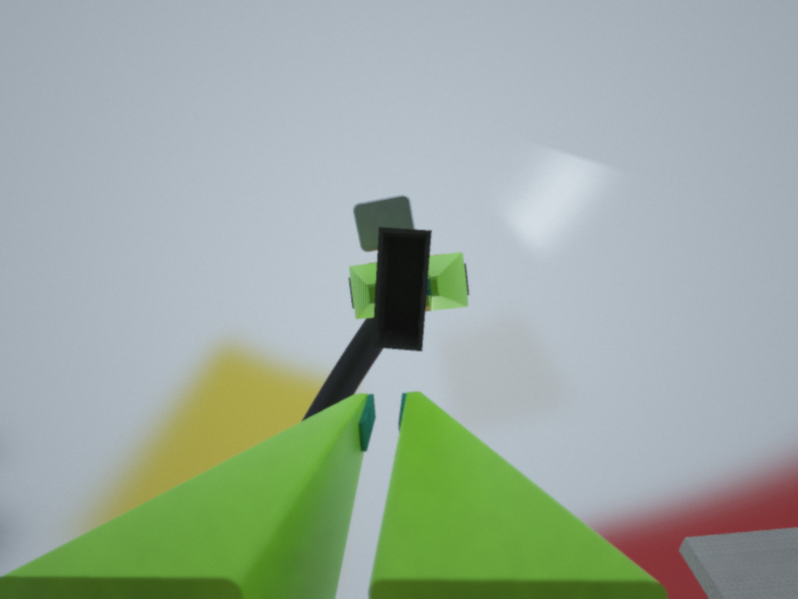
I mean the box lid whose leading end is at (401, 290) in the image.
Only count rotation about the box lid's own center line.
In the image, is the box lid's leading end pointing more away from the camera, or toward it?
toward
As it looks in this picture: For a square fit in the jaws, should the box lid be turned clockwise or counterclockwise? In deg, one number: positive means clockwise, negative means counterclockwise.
-10.9
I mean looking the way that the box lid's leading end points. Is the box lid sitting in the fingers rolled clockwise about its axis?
no
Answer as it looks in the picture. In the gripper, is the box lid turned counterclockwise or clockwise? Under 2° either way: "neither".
clockwise
